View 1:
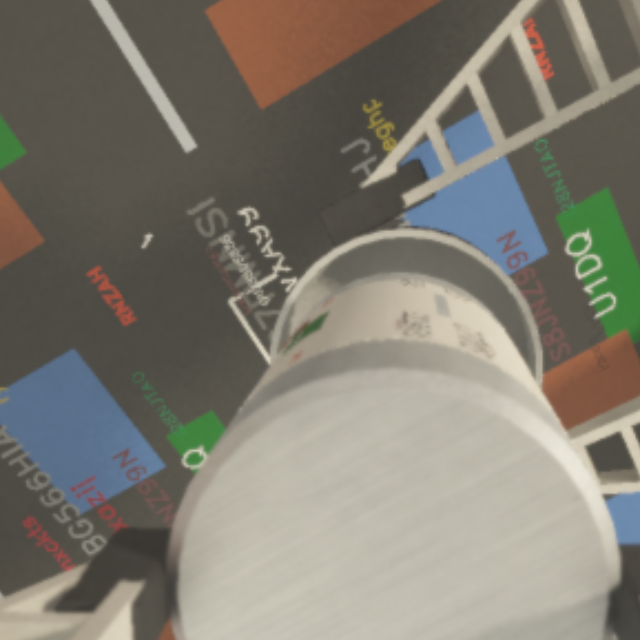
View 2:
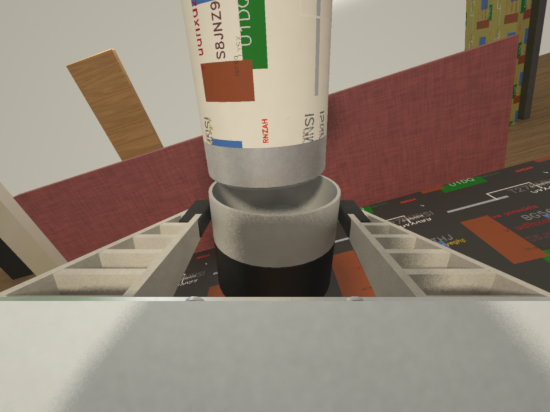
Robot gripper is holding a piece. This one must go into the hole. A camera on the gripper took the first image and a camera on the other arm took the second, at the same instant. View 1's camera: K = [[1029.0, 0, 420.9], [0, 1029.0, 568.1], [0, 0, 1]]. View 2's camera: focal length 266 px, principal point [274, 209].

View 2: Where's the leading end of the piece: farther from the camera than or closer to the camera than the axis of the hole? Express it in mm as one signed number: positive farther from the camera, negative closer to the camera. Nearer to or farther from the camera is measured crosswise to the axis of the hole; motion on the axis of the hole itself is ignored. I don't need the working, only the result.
3.2

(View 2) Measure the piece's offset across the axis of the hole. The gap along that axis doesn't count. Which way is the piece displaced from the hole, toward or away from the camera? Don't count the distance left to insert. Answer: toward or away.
away

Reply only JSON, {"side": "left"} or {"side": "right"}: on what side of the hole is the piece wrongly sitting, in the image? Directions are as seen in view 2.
{"side": "left"}

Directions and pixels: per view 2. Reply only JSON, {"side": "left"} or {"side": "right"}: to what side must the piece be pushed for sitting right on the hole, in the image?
{"side": "right"}

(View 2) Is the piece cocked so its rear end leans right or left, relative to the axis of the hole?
Left

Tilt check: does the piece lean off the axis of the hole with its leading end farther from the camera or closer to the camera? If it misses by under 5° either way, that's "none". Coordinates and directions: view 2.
none
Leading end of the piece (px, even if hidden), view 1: [400, 398]
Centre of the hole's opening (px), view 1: [405, 373]
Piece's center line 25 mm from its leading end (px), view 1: [399, 422]
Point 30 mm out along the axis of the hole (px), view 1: [401, 393]
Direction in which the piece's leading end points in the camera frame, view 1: [-0.01, -0.36, 0.93]
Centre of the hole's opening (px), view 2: [274, 186]
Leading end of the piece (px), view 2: [267, 170]
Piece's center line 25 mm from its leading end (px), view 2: [264, 120]
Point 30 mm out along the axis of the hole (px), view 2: [274, 127]
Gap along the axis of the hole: 8.0 mm
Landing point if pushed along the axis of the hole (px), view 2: [267, 184]
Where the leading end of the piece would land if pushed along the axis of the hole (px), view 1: [401, 393]

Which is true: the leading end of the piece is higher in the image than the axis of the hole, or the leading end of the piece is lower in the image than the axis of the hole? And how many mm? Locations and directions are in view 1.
4.9 mm lower

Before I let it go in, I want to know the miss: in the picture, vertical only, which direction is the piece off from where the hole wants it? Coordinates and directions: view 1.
Down
